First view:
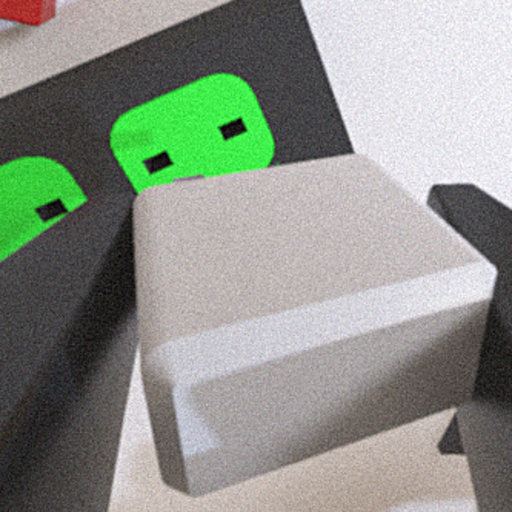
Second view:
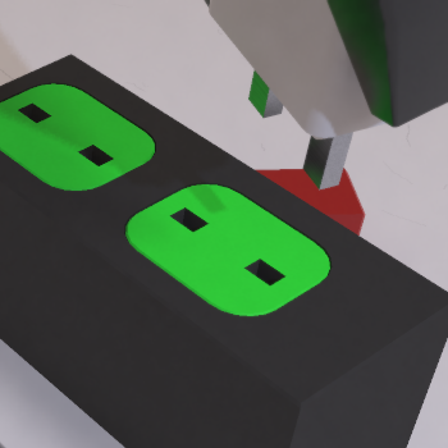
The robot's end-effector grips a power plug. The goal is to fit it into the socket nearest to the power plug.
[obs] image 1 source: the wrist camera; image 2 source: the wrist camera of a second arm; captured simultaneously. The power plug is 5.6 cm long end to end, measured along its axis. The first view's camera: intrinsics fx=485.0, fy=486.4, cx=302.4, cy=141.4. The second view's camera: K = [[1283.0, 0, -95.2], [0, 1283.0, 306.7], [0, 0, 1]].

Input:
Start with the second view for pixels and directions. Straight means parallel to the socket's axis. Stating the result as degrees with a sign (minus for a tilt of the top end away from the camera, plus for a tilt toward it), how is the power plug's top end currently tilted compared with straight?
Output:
+5°

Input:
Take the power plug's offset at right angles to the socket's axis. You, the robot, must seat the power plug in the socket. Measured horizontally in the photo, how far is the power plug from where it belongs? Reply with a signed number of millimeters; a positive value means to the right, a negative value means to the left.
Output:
+8 mm

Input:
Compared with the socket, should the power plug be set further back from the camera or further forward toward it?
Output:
Further back

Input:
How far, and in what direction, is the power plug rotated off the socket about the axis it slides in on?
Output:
19 degrees clockwise

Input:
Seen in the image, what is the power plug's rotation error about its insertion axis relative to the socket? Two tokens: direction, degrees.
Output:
clockwise 19
